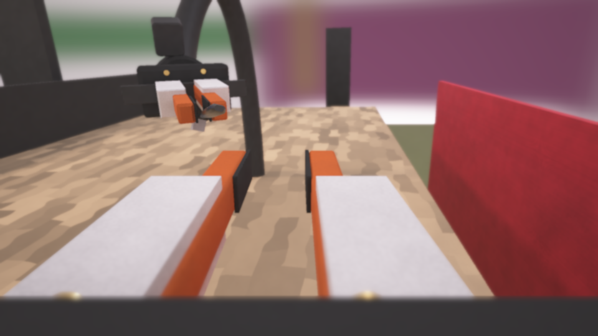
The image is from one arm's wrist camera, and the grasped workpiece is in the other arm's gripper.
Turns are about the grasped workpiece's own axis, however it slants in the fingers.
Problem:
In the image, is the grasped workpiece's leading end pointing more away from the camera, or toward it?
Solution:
Toward

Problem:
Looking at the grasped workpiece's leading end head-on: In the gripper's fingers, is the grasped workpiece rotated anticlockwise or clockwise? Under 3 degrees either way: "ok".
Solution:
Clockwise

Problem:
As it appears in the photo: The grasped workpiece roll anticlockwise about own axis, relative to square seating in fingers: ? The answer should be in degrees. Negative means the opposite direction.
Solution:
-18.1

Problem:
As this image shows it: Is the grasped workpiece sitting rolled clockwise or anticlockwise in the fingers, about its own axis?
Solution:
Clockwise

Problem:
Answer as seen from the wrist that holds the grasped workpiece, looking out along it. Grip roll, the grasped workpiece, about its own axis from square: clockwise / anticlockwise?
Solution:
Anticlockwise
